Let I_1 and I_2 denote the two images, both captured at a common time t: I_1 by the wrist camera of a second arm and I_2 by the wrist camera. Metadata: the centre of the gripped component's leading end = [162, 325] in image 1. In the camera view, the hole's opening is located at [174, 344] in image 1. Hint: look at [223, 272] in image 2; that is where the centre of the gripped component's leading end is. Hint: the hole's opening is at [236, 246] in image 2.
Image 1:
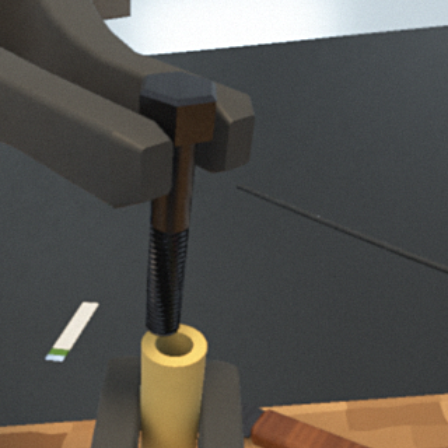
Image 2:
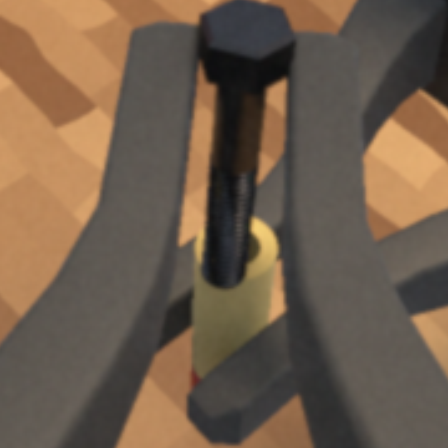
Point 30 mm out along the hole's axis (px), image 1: [191, 51]
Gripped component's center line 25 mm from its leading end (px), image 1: [177, 106]
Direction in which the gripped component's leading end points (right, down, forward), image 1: [-0.09, 0.73, 0.68]
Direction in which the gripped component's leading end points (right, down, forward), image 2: [-0.11, 0.79, 0.60]
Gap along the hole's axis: 0.3 mm
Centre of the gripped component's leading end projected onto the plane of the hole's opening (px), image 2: [223, 274]
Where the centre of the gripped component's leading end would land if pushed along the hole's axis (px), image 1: [162, 327]
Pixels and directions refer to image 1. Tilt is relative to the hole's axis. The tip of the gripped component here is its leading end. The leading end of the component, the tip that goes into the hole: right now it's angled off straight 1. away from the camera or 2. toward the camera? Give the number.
1
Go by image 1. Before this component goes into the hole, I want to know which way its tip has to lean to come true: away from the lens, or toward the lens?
Toward the lens
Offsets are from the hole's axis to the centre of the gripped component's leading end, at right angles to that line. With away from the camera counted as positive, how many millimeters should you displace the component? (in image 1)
-2.8 mm
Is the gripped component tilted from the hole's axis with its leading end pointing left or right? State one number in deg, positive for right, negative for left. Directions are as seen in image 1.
-1
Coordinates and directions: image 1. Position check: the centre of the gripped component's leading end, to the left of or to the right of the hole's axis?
Left
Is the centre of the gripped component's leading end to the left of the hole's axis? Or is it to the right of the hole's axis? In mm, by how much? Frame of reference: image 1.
Left, 1.4 mm
